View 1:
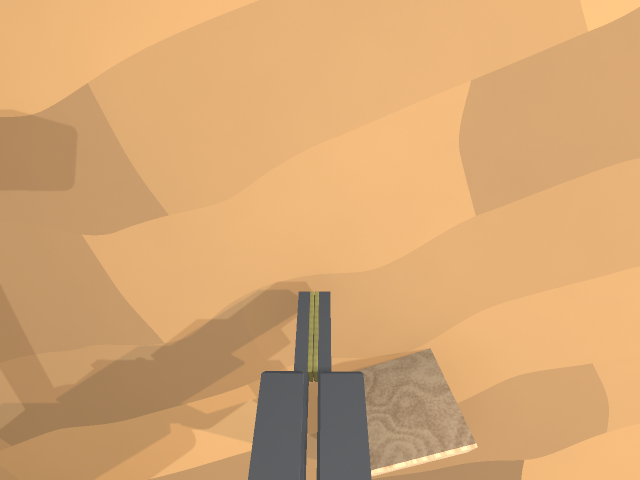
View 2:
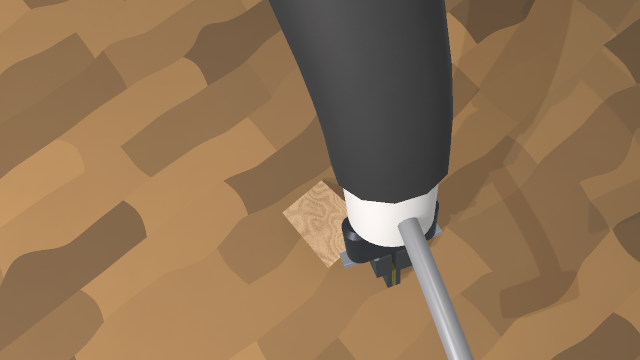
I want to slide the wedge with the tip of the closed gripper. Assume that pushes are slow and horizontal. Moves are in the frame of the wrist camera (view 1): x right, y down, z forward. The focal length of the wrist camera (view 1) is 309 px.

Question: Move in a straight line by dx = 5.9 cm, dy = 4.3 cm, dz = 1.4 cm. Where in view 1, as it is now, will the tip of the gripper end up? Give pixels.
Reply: (438, 381)

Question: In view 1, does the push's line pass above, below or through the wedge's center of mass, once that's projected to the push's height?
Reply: Above it

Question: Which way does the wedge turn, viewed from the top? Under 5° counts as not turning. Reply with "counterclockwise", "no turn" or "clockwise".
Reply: clockwise

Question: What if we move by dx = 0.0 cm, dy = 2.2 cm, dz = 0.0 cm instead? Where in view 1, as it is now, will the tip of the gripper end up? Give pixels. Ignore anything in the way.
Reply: (315, 347)
